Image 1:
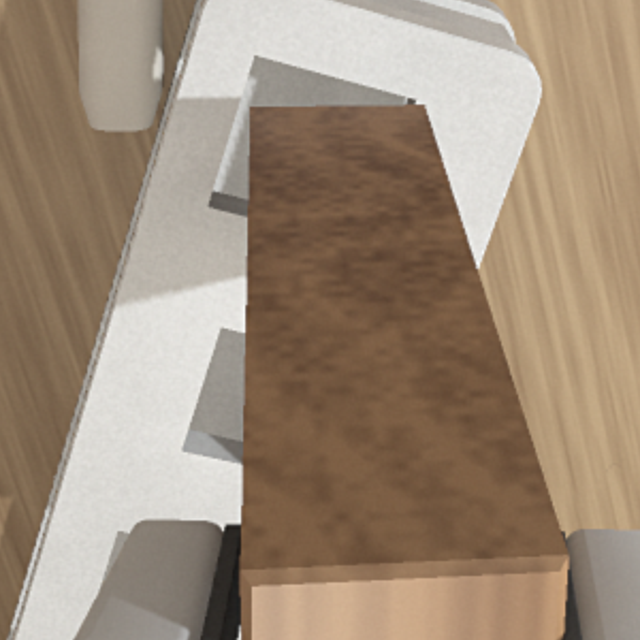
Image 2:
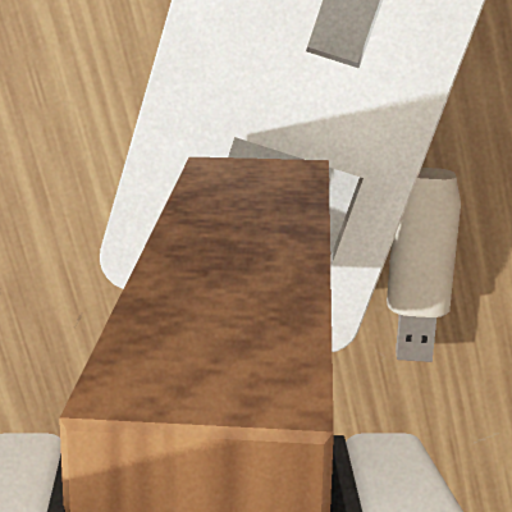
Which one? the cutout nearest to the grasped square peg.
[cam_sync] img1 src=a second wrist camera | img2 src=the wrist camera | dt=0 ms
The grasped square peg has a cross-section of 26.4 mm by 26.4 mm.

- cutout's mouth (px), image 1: [311, 153]
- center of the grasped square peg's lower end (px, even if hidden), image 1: [336, 184]
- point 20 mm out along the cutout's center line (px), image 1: [316, 205]
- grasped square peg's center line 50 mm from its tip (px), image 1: [358, 350]
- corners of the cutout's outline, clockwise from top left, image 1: [254, 55], [416, 99], [365, 247], [207, 207]
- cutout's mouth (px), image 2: [277, 218]
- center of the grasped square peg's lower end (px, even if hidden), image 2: [257, 223]
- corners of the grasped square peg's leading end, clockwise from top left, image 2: [194, 160], [324, 163], [319, 285], [194, 281]
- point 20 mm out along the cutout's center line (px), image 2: [273, 251]
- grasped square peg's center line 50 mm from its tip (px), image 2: [237, 324]
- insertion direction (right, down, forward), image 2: [0.11, -0.31, 0.95]
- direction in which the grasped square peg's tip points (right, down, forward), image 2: [0.11, -0.31, 0.95]
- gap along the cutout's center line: 9 mm
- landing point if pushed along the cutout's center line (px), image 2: [260, 210]
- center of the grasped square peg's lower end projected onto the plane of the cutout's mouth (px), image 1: [334, 162]

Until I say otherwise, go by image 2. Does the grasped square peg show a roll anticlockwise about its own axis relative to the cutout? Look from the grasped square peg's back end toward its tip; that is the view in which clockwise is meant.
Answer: yes

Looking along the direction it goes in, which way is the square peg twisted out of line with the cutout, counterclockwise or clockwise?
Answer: It's twisted 17° counterclockwise out of line.

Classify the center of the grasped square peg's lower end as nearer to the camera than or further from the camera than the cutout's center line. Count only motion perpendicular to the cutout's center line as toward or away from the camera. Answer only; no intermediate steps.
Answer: nearer

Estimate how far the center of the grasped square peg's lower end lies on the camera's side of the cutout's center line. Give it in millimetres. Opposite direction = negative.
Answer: 1

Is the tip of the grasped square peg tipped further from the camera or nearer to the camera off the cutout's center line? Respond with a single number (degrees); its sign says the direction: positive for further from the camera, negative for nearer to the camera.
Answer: 0

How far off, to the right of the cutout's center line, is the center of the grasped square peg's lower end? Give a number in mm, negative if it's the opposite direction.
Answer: -4
